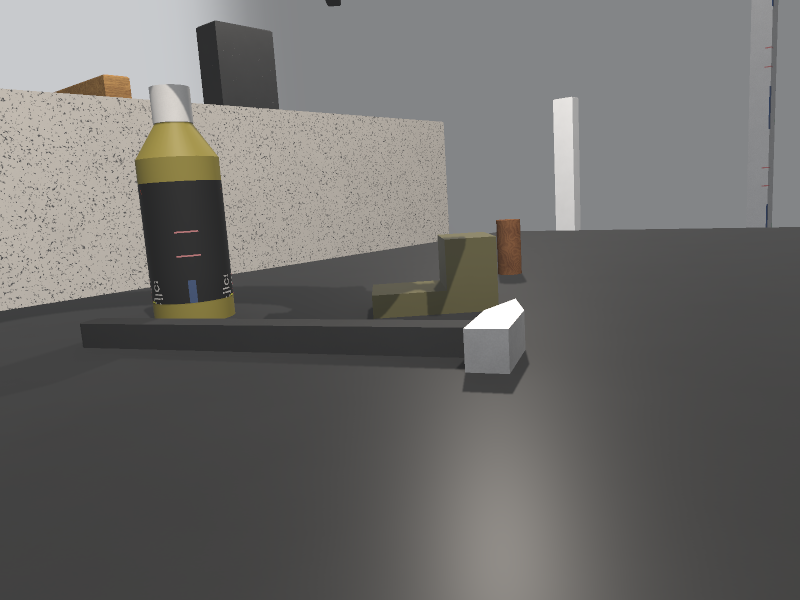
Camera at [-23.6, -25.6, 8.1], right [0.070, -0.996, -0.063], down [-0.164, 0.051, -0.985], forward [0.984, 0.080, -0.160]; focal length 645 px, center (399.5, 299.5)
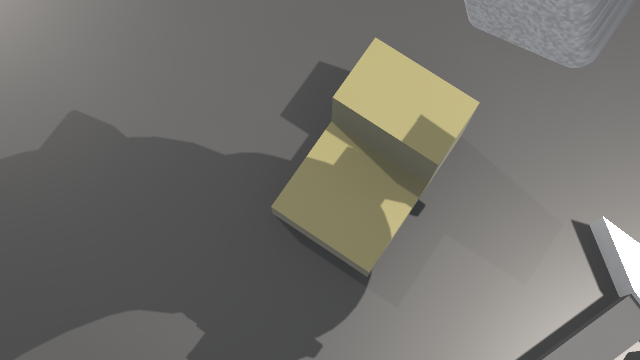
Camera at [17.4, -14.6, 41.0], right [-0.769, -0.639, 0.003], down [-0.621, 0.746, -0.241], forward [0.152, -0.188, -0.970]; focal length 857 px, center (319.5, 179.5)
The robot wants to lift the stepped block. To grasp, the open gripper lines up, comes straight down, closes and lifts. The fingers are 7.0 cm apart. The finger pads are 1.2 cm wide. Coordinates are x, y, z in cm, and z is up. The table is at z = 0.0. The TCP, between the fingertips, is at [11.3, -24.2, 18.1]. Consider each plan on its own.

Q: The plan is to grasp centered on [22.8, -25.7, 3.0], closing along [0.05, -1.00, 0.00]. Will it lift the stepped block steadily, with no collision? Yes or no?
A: Yes

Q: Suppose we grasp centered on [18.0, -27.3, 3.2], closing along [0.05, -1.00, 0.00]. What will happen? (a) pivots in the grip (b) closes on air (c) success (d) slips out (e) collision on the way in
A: b

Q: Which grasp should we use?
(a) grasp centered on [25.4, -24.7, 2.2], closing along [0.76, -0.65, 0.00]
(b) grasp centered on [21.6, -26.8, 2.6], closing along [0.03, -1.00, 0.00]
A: (b)

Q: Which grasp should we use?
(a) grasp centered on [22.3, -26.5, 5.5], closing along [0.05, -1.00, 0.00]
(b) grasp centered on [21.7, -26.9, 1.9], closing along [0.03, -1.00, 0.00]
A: (b)

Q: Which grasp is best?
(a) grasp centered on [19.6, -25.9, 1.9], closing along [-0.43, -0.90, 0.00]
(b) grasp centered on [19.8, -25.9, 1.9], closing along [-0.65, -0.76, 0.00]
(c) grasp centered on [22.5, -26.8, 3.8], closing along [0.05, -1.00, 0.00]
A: (c)

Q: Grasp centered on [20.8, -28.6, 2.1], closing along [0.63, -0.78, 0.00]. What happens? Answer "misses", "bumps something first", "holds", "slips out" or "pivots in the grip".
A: slips out

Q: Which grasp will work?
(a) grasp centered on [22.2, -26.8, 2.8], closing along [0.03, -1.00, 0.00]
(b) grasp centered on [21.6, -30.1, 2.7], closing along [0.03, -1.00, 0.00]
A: (a)

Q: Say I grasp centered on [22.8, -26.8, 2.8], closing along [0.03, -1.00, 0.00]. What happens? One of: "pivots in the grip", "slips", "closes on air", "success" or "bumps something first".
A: success
